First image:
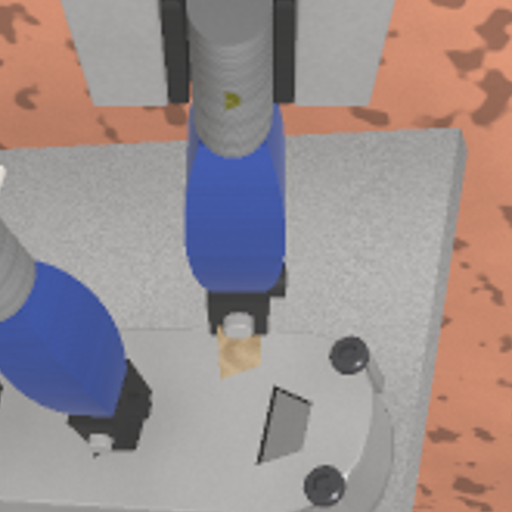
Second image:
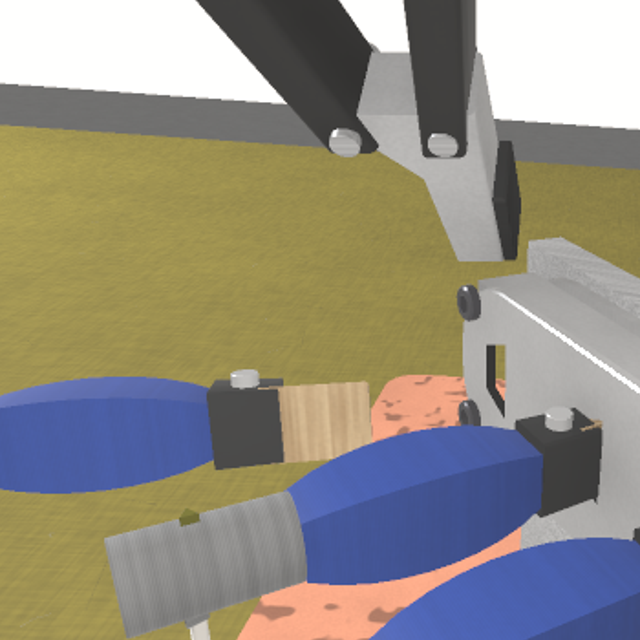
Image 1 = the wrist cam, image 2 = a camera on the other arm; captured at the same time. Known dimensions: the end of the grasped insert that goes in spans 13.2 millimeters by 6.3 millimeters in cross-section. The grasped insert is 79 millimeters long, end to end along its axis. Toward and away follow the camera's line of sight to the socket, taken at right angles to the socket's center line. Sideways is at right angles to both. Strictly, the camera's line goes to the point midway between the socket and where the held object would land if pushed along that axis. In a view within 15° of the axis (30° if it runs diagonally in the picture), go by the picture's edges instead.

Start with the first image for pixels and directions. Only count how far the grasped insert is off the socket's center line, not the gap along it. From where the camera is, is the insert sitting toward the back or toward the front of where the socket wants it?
back
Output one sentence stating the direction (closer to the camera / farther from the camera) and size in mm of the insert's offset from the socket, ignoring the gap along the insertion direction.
The insert is 1.8 mm farther from the camera.
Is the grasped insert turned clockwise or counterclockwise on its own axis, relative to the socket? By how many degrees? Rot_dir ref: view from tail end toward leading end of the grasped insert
11 degrees counterclockwise
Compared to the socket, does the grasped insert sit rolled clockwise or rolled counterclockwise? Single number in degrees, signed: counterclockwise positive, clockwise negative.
11
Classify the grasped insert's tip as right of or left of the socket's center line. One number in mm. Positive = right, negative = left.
1.3
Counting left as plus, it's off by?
-1.3 mm
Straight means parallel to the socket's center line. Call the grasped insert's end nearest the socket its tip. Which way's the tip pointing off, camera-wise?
Away from the camera.
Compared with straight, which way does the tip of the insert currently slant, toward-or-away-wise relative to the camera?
Away from the camera
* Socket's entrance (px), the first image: [285, 425]
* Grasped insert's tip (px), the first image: [241, 343]
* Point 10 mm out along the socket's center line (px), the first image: [267, 397]
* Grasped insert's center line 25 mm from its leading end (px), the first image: [238, 260]
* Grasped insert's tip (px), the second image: [370, 413]
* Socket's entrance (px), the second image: [495, 374]
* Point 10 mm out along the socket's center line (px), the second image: [445, 385]
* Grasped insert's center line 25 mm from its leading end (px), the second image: [210, 424]
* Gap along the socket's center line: 23.9 mm
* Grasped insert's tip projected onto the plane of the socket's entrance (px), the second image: [495, 385]
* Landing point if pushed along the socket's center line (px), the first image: [287, 413]
